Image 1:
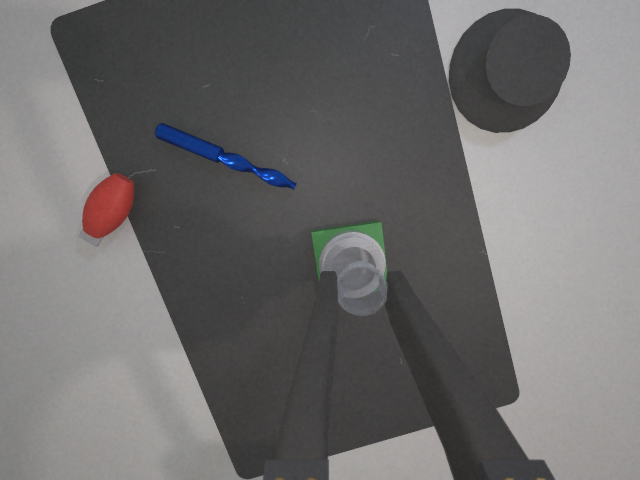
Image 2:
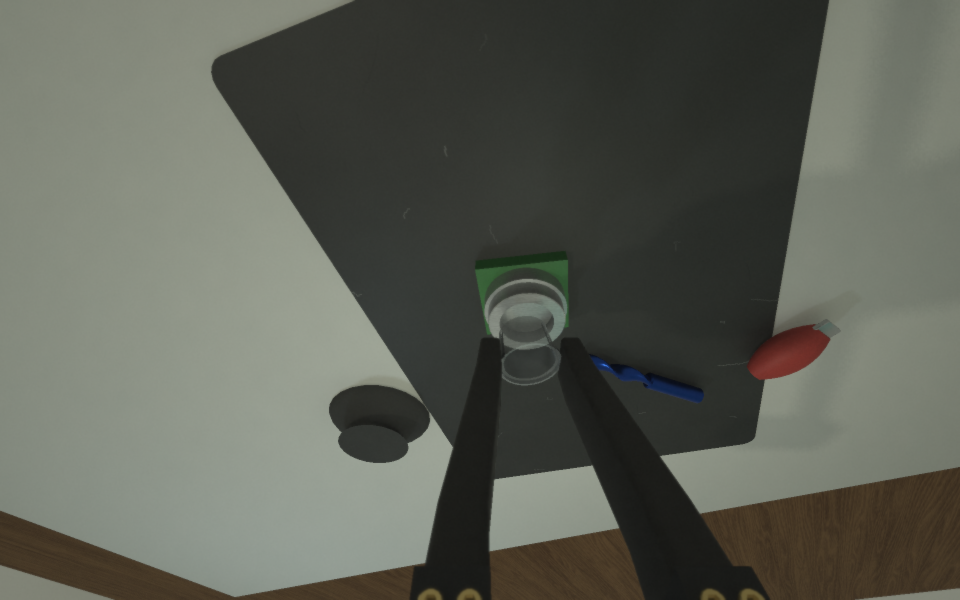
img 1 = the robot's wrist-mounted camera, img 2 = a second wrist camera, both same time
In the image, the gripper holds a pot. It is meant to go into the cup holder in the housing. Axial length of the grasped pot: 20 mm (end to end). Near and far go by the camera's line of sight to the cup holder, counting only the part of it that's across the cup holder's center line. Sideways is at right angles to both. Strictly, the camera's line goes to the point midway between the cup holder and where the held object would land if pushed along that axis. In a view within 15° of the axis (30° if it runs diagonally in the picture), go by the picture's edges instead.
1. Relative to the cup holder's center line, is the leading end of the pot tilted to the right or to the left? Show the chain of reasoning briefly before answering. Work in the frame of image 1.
Leading end at (360, 280)
20 mm back along its center line: (361, 290)
If it were straight, that would be at (365, 291)
The difference has a component of 3.5 px to the left
At about 1.83 px/mm, that's 3.5 / 1.83 = 1.9 mm
Its tail end leans asin(1.9 / 20) = 5° that way, so its leading end points to the right
Final answer: right
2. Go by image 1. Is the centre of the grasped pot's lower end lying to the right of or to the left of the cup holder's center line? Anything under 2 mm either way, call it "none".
none
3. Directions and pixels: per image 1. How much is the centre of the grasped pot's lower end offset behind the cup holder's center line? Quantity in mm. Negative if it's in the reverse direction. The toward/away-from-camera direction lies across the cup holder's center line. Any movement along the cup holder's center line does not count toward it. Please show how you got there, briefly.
Image 1: leading end at (360, 280), cup holder at (353, 268)
Image 2: leading end at (522, 333), cup holder at (526, 323)
Let g be the gap along the axis, d the offset away from image 1's camera, and s the offset to the right in image 1
s ≈ 1.1 mm
In image 1 it looks 8.0 mm out along the axis: 0.28 g + 0.96 d - 0.01 s = 8.0
In image 2 it looks 4.6 mm out along the axis: 0.69 g - 0.7 d + 0.19 s = 4.6
Solving: g = 11.4 mm, d = 5.0 mm
Final answer: 5.0
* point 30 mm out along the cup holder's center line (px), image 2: (531, 368)
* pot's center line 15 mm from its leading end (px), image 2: (528, 356)
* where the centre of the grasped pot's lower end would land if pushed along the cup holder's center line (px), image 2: (521, 317)
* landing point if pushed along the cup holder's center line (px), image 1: (358, 274)
